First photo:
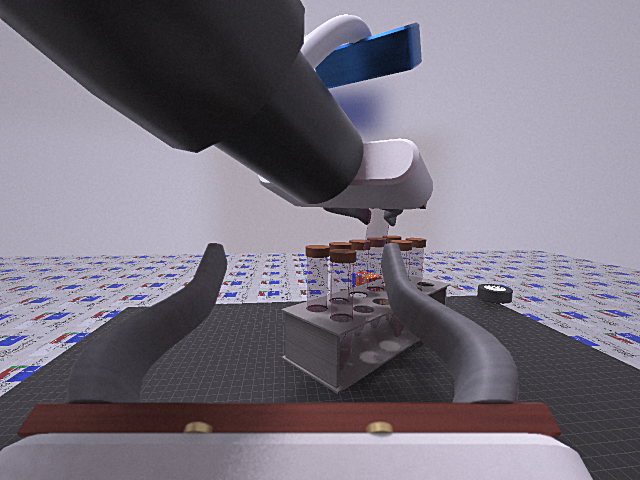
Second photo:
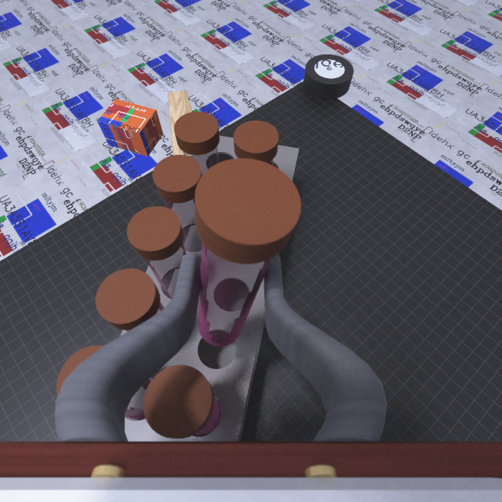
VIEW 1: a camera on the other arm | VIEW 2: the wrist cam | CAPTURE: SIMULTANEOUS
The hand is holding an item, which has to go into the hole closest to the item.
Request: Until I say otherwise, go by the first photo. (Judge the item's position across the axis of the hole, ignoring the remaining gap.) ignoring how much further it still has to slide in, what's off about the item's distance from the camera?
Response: it's too far
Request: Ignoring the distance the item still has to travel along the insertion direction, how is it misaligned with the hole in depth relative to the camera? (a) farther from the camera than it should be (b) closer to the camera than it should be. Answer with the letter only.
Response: a
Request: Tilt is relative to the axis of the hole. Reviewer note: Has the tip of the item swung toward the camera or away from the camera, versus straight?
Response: The tip has swung 3° away from the camera.
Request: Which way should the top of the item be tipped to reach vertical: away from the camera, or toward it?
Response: away
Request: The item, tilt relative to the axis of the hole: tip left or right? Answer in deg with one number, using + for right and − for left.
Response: -8
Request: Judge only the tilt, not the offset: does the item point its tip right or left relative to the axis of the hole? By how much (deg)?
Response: left, 8°
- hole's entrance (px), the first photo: (363, 309)
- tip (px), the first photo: (367, 288)
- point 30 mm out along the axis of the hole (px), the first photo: (364, 277)
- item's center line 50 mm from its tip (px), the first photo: (376, 235)
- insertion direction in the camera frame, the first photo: [-0.01, 0.99, 0.13]
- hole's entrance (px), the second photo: (217, 348)
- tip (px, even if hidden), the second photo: (217, 335)
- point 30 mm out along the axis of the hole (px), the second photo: (211, 332)
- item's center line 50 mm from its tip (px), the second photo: (226, 295)
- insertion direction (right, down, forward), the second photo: [0.00, 0.48, 0.88]
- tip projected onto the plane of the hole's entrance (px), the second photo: (220, 345)
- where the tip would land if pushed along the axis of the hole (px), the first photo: (366, 308)
